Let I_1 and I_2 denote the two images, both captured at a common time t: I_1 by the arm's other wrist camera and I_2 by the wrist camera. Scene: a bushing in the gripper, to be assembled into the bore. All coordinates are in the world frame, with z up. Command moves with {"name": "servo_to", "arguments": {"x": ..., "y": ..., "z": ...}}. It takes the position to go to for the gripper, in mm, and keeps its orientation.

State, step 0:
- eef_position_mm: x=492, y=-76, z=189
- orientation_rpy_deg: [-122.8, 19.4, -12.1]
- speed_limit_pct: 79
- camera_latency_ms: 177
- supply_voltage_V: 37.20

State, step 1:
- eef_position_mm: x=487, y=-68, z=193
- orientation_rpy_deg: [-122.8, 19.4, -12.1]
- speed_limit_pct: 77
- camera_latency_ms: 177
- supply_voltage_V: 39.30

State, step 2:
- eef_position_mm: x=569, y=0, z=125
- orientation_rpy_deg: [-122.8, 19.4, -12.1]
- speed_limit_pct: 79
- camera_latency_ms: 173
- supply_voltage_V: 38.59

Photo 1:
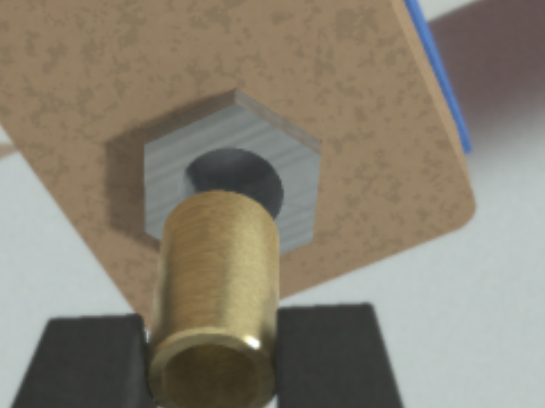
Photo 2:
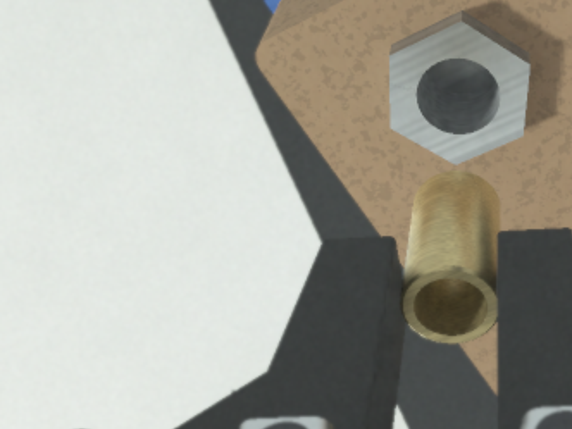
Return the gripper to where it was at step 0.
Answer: {"name": "servo_to", "arguments": {"x": 492, "y": -76, "z": 189}}
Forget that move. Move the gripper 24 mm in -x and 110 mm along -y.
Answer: {"name": "servo_to", "arguments": {"x": 545, "y": -110, "z": 125}}
